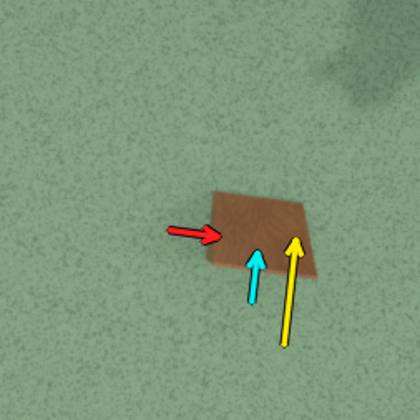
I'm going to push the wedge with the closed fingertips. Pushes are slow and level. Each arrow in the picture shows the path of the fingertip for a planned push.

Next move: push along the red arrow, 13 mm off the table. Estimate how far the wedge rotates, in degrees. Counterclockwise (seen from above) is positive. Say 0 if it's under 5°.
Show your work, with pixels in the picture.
The push goes from (169, 230) to (217, 236).
In the picture, it goes mostly right.
The center of mass is at (257, 241).
The push's line passes through the center of mass.
Pushing right, through the center of mass, slides it with almost no turn.
Answer: 0
